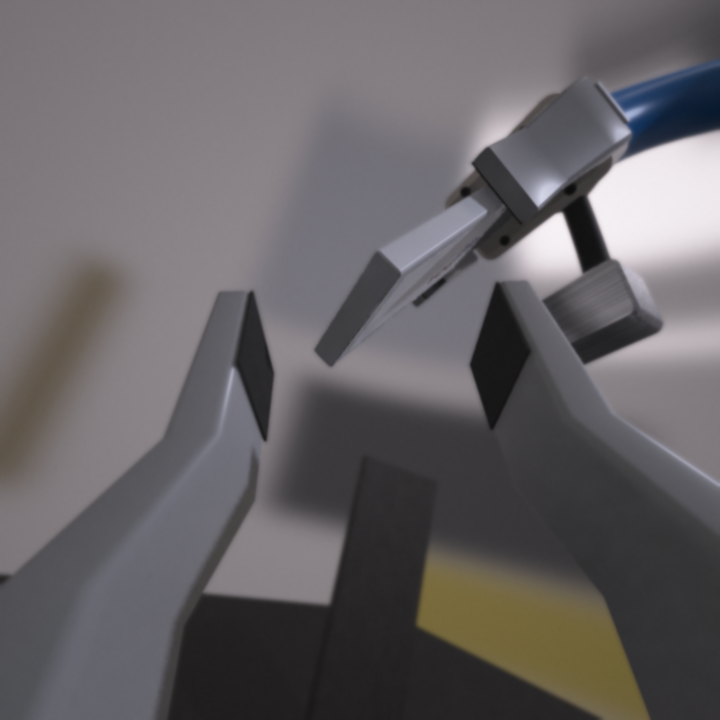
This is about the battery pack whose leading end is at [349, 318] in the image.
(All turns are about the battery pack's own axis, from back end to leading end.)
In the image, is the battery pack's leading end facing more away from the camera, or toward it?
Toward

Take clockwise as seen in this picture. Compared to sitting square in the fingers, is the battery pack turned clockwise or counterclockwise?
Counterclockwise
